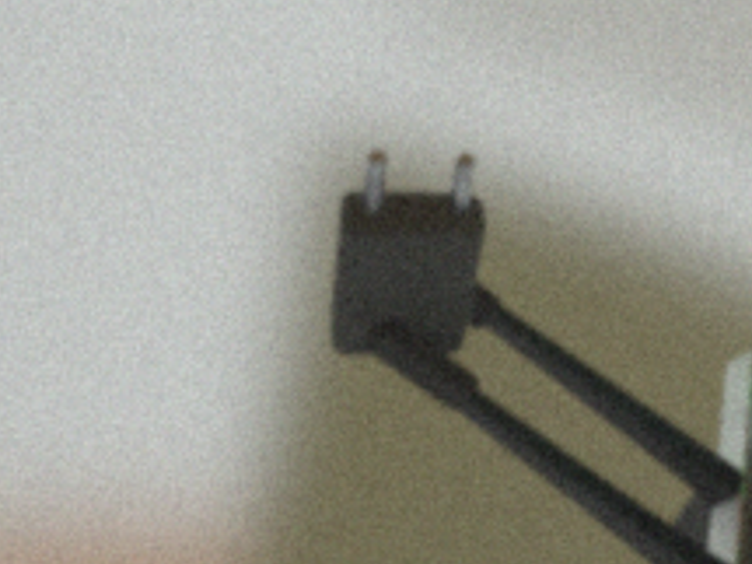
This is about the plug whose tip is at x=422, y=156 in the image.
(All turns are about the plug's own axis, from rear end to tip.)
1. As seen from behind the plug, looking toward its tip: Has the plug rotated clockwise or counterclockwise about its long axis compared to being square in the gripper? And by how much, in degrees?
18° clockwise
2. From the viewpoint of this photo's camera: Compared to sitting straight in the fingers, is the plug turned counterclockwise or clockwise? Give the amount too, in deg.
18° counterclockwise
